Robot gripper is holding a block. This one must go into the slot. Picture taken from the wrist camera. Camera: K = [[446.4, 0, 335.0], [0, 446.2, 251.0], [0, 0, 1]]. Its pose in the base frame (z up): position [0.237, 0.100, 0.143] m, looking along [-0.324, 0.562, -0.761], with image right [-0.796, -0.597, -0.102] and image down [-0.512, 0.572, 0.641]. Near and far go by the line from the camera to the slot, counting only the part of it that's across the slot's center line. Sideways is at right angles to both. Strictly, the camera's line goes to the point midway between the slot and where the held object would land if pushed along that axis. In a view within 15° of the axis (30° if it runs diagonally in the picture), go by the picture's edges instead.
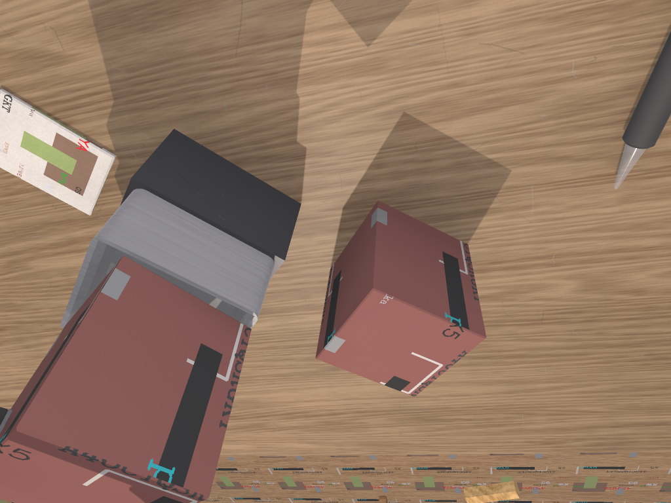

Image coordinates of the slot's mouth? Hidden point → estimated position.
x=154, y=322
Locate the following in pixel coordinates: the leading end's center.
x=157, y=325
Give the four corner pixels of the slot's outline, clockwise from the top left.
x=103, y=247, x=245, y=316, x=193, y=379, x=71, y=328
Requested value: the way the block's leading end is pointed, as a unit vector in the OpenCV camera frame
[0.06, -0.66, 0.75]
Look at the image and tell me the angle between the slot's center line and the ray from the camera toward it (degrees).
56°
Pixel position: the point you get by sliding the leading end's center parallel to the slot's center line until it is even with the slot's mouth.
x=159, y=322
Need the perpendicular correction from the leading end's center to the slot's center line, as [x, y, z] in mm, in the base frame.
[1.1, 1.2, 0.0]
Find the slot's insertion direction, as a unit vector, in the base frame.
[0.00, 0.00, -1.00]
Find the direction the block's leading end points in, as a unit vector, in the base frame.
[0.05, 0.01, -1.00]
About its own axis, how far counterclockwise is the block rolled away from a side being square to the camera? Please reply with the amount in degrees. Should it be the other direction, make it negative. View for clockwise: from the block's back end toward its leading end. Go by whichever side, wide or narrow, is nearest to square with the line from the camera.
-14
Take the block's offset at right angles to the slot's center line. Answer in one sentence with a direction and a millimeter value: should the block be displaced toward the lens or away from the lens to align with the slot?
It should be displaced 1 mm away from the lens.
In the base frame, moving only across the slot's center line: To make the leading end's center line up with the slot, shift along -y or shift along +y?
+y
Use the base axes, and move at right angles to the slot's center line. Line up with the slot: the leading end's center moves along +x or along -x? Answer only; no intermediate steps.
+x
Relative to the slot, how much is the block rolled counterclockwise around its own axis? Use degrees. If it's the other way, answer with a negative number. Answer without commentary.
-10
